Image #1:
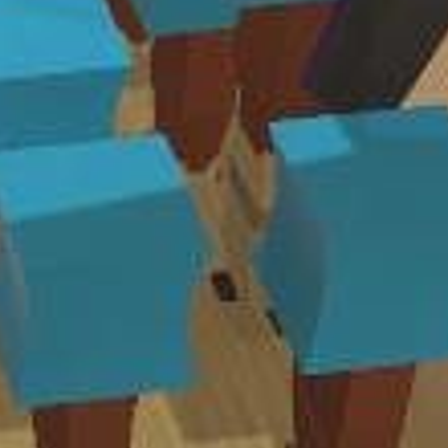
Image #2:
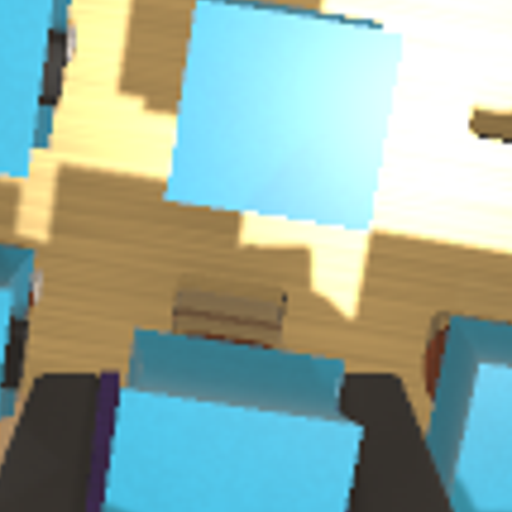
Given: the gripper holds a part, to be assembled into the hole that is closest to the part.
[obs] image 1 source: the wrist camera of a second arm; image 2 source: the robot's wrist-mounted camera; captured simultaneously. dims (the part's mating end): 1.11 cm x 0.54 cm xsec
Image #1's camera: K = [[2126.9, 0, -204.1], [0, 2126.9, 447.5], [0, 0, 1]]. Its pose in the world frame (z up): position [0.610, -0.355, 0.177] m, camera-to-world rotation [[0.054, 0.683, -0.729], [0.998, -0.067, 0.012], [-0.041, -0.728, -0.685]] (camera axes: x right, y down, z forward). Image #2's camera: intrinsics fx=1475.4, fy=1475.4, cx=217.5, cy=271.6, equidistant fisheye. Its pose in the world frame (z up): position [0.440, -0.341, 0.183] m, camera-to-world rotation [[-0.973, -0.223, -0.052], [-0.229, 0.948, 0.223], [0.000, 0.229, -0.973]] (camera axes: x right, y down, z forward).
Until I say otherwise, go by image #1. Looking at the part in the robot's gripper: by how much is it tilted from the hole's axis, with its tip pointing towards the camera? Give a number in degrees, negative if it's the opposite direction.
0
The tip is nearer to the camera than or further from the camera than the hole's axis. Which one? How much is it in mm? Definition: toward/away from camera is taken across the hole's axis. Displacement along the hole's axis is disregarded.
1 mm nearer
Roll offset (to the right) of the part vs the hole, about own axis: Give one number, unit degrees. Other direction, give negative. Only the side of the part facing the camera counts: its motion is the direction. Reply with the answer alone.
0
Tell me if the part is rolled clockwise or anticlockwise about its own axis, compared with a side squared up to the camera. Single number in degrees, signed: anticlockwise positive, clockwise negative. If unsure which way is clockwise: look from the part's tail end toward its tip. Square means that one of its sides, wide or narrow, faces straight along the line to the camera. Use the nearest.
21
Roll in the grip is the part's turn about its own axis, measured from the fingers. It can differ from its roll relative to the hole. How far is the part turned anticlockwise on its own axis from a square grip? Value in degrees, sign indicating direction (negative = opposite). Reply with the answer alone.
-9
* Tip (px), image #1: (251, 292)
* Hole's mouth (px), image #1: (251, 303)
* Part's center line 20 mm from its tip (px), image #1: (273, 144)
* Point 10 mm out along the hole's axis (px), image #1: (260, 231)
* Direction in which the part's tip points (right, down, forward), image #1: [0.04, 0.72, 0.69]
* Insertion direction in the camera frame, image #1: [0.04, 0.73, 0.68]
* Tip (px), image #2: (225, 308)
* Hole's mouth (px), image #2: (229, 306)
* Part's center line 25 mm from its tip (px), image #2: (224, 376)
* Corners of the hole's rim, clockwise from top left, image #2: (179, 269), (288, 286), (278, 343), (170, 326)
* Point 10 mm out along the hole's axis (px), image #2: (229, 330)
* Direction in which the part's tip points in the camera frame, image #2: [0.01, -0.23, 0.97]
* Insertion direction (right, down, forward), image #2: [0.00, -0.23, 0.97]
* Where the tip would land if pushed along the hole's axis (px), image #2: (225, 304)
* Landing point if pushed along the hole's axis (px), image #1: (250, 306)
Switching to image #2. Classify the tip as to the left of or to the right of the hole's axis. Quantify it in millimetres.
0 mm
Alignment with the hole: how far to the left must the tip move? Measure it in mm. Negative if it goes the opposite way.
0
